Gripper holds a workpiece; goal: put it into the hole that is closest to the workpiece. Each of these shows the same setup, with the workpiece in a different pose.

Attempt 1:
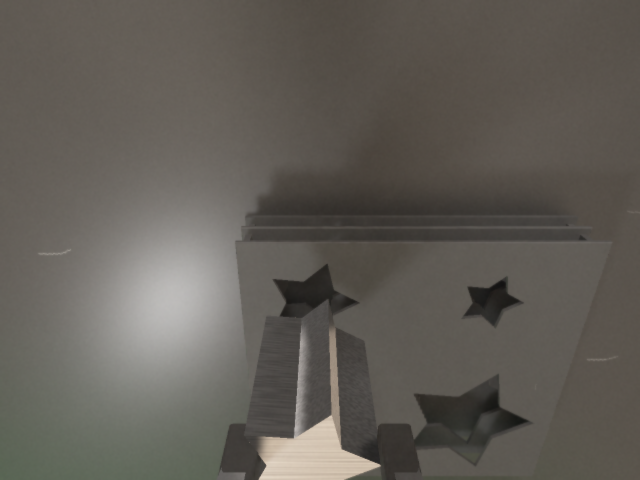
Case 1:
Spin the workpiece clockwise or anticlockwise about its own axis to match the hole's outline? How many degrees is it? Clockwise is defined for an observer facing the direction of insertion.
0 degrees
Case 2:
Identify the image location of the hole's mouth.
(312, 303)

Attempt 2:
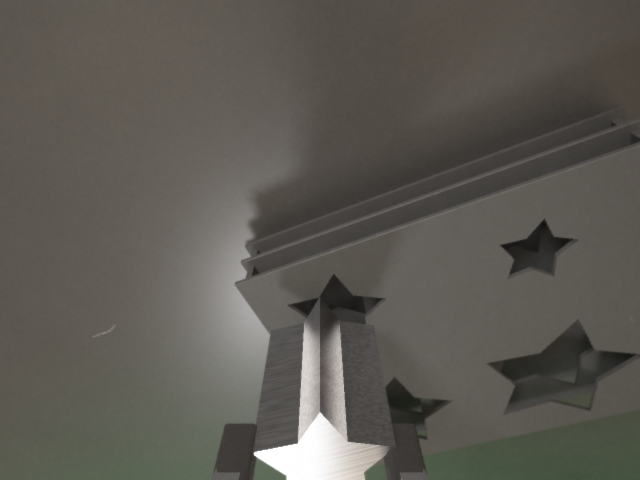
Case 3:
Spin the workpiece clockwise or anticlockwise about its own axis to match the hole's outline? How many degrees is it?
anticlockwise, 2 degrees
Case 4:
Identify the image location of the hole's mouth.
(337, 313)

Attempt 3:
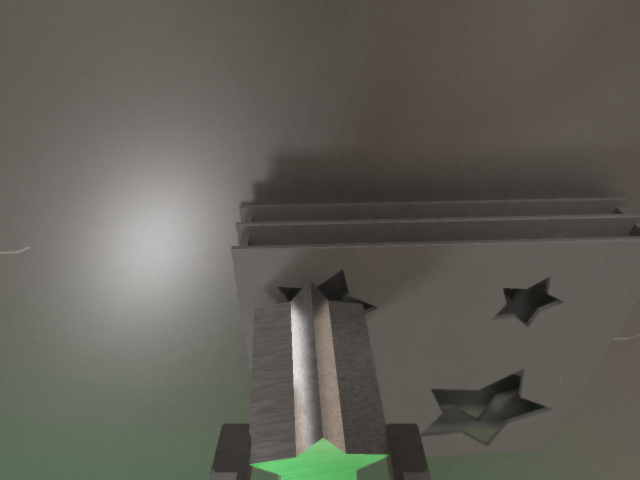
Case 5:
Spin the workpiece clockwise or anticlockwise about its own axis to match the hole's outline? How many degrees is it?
clockwise, 16 degrees
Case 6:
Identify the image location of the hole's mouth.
(323, 309)

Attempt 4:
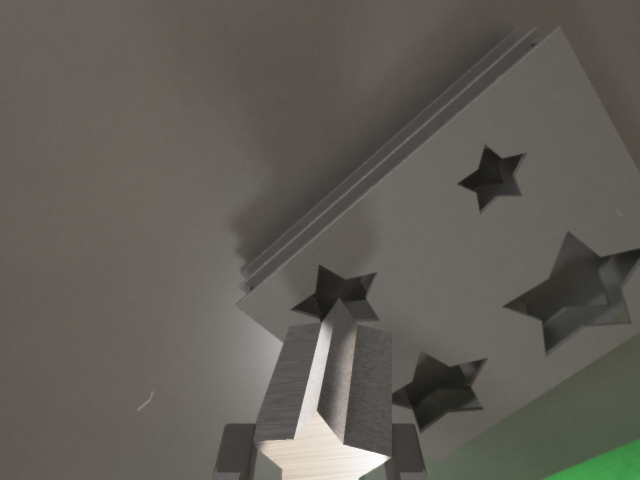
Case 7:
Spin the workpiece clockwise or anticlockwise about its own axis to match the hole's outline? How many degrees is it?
anticlockwise, 22 degrees
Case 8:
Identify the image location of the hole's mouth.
(339, 302)

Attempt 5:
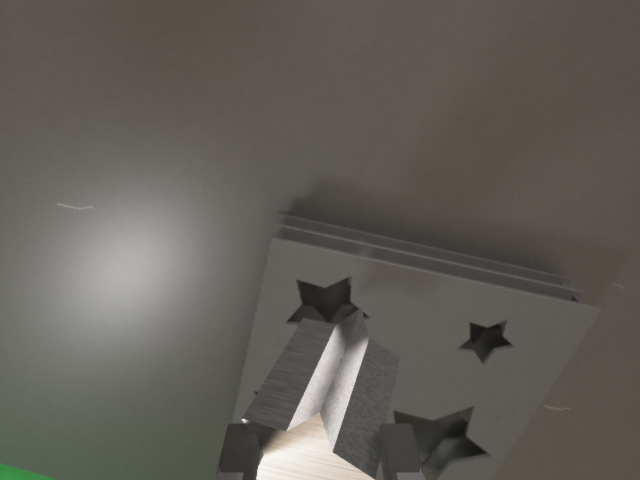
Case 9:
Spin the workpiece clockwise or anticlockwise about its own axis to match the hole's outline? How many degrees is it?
clockwise, 17 degrees
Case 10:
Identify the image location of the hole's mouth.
(326, 309)

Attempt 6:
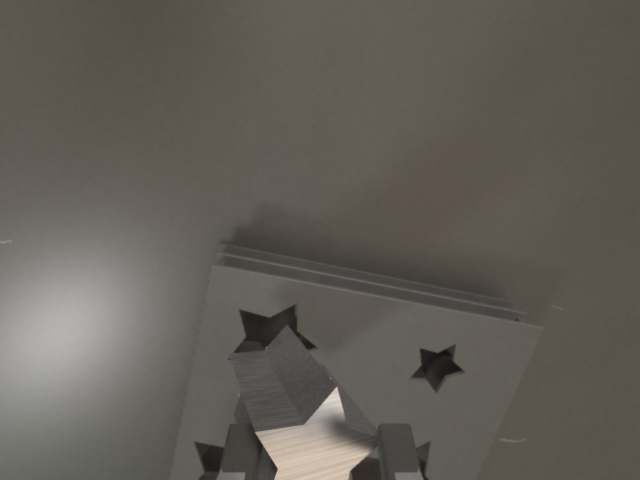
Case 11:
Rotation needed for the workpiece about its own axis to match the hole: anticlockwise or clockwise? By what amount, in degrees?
clockwise, 15 degrees
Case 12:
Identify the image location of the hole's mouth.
(272, 341)
